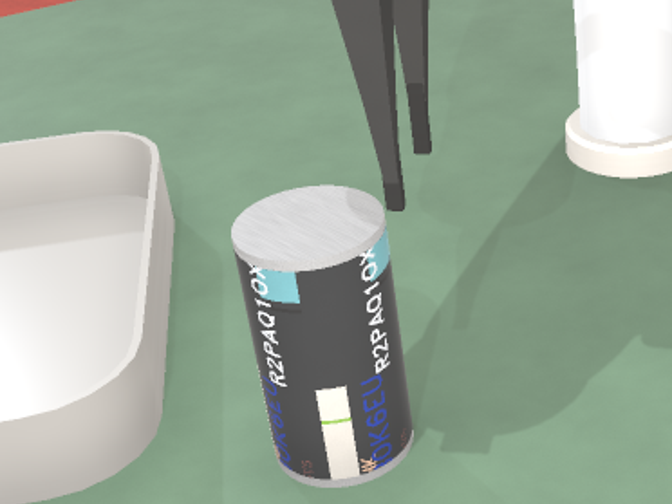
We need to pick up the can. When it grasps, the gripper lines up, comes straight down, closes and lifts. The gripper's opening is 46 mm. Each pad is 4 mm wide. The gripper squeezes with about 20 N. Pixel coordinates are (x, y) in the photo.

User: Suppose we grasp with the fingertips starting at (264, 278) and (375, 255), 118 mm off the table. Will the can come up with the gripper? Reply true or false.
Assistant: false
